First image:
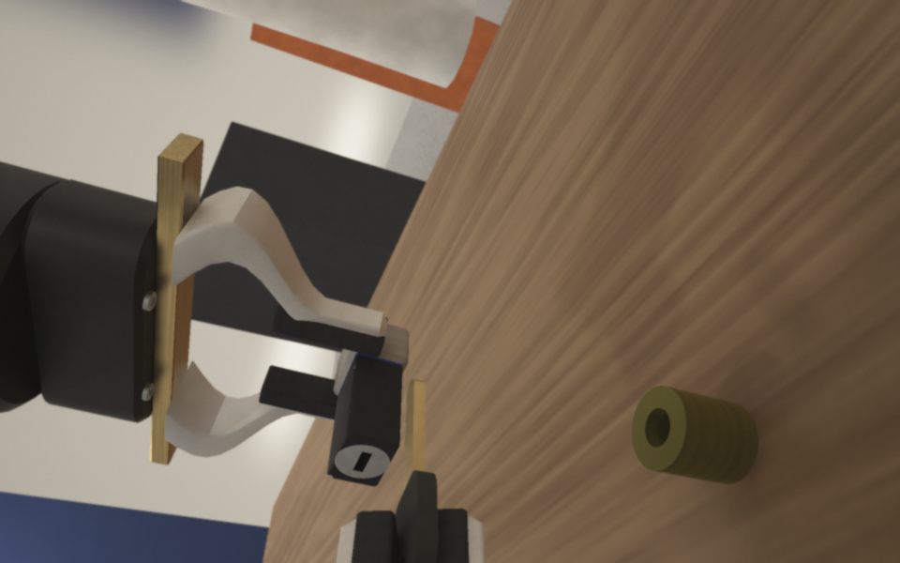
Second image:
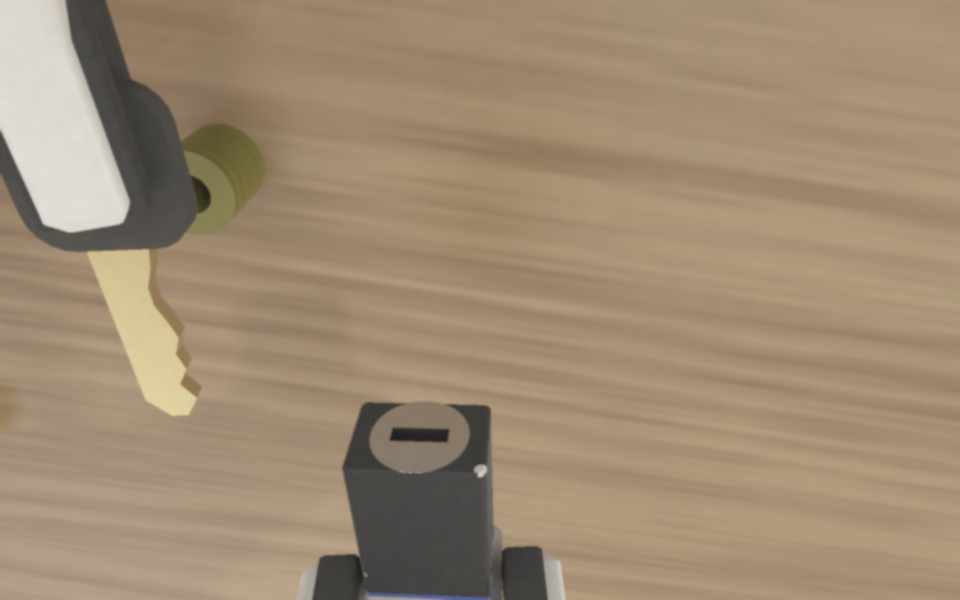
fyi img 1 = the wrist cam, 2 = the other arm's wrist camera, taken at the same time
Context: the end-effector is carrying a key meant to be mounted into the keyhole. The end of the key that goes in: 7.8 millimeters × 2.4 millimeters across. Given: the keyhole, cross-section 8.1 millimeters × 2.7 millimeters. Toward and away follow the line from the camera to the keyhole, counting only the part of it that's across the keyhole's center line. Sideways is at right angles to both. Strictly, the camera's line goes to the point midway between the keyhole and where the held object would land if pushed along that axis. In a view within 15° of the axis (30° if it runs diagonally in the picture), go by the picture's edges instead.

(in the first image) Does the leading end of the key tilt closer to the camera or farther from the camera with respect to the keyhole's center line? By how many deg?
0°
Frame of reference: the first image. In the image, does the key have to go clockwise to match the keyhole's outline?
Yes.
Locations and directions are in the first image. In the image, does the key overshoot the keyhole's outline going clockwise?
No.
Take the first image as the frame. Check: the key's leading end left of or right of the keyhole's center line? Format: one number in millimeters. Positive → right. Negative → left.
+11
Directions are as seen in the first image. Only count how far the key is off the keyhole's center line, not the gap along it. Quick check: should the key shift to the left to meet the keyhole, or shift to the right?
It should shift to the left.
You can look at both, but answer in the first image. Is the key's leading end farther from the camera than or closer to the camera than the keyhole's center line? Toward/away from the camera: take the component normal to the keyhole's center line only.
Closer
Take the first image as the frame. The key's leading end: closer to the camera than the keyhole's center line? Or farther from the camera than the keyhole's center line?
Closer
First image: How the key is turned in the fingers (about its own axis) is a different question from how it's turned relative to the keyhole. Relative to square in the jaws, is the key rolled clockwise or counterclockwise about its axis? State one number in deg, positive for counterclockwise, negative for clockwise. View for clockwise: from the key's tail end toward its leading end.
-19
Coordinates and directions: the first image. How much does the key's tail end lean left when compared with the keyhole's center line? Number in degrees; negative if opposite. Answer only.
0
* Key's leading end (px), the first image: (415, 383)
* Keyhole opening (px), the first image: (362, 461)
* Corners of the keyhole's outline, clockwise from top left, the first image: (362, 451), (372, 453), (362, 472), (352, 470)
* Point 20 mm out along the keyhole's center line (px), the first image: (355, 536)
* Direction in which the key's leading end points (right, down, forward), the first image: [-0.03, -0.62, 0.79]
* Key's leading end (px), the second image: (183, 409)
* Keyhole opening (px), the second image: (419, 435)
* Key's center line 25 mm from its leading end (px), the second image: (127, 255)
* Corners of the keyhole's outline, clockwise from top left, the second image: (392, 427), (449, 428), (447, 442), (389, 441)
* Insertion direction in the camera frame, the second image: [0.03, 0.84, 0.54]
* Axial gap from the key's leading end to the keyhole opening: 2 mm
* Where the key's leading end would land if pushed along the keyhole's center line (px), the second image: (187, 421)
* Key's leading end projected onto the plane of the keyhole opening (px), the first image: (415, 375)
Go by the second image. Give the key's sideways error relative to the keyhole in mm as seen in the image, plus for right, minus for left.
-30 mm
